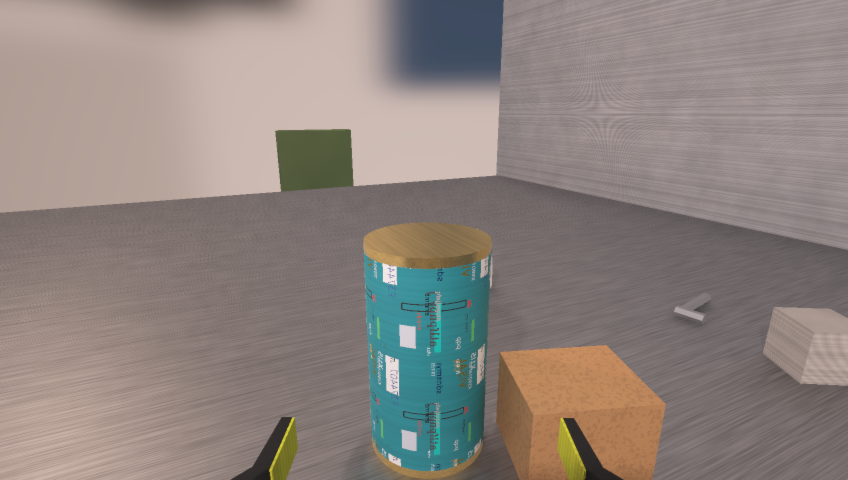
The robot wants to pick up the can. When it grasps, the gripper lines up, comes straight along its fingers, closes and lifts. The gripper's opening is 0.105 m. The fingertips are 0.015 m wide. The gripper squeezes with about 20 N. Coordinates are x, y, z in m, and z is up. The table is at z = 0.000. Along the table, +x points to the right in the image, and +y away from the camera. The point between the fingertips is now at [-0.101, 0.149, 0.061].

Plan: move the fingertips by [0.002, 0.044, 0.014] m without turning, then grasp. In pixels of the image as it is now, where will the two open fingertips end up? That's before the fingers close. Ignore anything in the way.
[322, 345] and [538, 345]

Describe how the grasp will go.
A finger catches its edge, and pushes it aside.

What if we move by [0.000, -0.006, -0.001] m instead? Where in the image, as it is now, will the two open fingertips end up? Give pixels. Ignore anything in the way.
[292, 444] and [563, 445]

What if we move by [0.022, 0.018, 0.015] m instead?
[356, 374] and [601, 374]

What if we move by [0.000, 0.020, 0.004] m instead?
[308, 393] and [545, 394]
